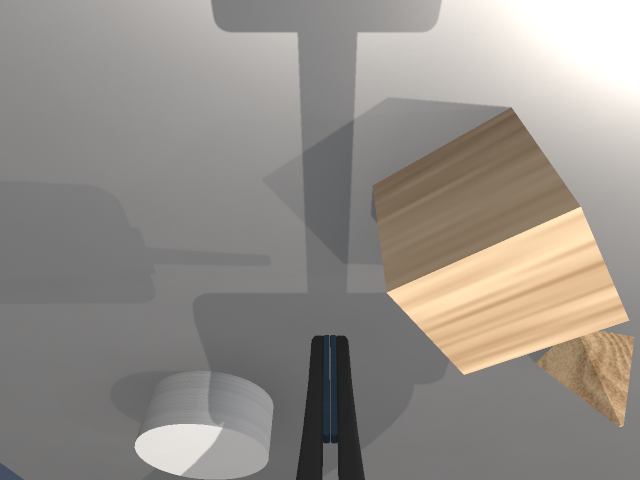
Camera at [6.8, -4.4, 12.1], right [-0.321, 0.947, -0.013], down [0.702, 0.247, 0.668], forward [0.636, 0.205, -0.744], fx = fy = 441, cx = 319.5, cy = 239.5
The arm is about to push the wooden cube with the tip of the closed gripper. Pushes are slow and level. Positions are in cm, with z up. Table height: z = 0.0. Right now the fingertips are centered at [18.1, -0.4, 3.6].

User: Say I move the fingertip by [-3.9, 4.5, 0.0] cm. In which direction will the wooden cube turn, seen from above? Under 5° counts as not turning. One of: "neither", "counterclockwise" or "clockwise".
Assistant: counterclockwise

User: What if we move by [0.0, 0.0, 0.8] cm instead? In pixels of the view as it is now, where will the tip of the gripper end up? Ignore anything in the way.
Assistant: [329, 360]

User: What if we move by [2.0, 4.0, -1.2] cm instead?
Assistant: [408, 363]

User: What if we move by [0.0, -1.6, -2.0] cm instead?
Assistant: [287, 282]
